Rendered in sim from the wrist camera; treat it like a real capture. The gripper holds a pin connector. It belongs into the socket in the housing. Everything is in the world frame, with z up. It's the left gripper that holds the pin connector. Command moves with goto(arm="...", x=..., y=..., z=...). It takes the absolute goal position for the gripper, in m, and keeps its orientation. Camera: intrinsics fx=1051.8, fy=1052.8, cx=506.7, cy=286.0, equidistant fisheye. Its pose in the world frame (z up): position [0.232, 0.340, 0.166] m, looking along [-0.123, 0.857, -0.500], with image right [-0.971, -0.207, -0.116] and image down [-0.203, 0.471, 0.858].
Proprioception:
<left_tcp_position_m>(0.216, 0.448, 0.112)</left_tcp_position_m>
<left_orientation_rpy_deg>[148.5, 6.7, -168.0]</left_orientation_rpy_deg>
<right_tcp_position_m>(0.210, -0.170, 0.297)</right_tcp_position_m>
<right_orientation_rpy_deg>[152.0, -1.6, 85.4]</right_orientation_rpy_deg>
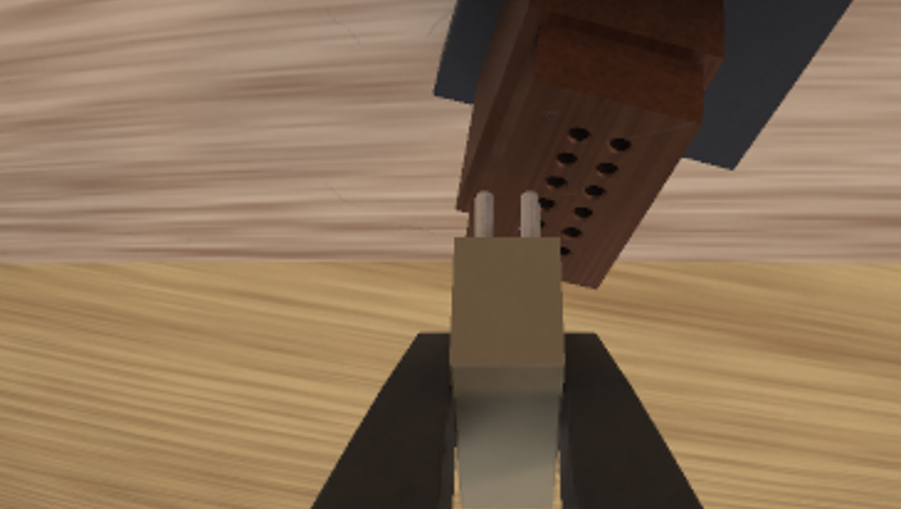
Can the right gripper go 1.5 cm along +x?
goto(arm="right", x=0.225, y=-0.170, z=0.297)
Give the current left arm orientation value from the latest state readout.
[148.5, 6.7, -168.0]
